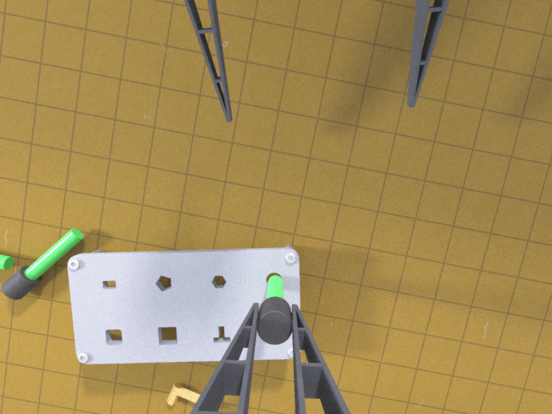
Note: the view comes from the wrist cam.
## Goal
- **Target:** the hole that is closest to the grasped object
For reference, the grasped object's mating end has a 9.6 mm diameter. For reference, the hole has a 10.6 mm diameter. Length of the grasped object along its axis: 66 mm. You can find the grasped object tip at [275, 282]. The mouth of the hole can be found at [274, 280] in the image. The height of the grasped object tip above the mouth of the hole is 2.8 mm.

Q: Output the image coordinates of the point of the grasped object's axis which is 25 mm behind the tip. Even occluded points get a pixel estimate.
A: [275, 296]

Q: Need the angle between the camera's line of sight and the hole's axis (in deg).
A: 17.8

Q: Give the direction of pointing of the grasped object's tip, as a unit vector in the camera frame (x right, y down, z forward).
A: [0.01, -0.11, 0.99]

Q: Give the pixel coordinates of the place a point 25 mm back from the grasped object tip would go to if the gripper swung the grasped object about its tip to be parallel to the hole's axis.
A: [275, 296]

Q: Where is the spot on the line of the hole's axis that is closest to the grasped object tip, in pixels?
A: [274, 281]

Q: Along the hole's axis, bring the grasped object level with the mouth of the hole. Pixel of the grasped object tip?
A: [275, 281]

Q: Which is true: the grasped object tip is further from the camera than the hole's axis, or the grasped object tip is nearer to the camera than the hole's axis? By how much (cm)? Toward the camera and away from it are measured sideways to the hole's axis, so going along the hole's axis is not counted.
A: 0.06 cm further

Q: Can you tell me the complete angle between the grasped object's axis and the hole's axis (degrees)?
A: 0.0
